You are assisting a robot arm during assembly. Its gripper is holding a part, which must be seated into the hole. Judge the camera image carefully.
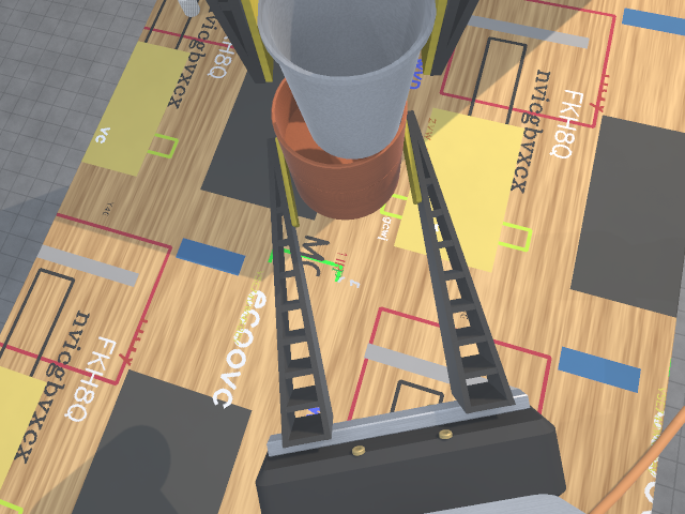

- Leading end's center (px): (353, 118)
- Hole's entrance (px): (338, 106)
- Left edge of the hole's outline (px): (274, 114)
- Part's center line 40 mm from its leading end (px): (347, 28)
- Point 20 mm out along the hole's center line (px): (333, 67)

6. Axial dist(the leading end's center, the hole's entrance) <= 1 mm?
Yes
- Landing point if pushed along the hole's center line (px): (353, 118)

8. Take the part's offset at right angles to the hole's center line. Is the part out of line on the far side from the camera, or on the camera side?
On the camera side, 5.6 mm.

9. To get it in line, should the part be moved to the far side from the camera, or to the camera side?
To the far side from the camera, 5.6 mm.

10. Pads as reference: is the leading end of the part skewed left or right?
Right

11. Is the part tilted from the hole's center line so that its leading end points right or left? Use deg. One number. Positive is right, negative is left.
0
